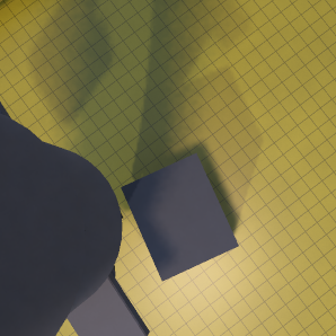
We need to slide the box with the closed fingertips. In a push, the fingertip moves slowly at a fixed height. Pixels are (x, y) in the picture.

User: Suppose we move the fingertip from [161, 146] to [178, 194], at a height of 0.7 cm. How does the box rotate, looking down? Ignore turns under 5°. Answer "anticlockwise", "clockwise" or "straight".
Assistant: straight
